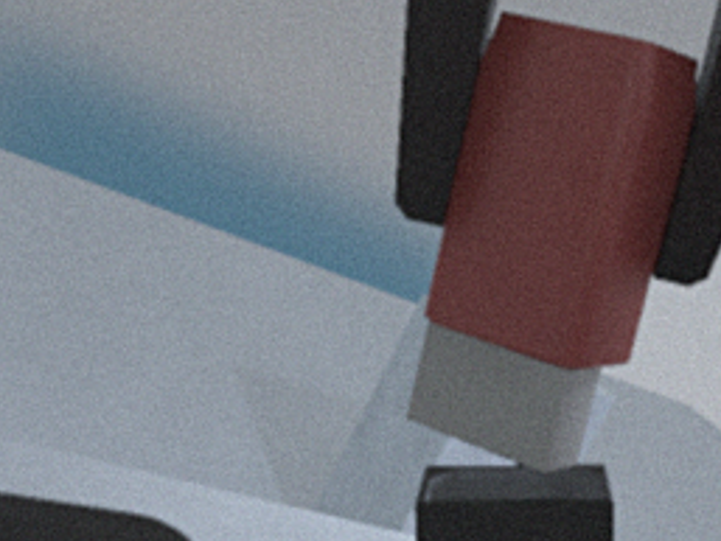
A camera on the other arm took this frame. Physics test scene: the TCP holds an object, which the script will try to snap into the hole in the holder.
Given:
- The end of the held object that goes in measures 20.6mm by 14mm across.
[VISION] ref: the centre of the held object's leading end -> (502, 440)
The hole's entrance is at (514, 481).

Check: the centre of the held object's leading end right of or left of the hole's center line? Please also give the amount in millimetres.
Left, 1.5 mm

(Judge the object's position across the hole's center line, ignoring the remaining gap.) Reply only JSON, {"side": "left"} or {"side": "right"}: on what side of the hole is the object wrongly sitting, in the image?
{"side": "left"}

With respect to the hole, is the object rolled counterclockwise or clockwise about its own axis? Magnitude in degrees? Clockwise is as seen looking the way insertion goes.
Clockwise, 31°

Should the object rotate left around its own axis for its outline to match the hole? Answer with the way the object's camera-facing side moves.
No

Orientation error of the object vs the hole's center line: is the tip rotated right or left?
Left

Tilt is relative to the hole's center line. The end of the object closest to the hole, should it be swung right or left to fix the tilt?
It should be swung right.

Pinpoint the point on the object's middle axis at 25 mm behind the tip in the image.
(548, 249)

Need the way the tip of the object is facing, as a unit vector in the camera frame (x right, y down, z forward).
[-0.23, 0.95, 0.19]

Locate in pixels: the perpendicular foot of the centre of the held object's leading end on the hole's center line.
(514, 444)

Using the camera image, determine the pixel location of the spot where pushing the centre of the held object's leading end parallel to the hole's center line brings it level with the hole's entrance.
(503, 477)

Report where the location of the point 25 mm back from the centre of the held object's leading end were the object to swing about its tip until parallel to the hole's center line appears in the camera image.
(498, 243)
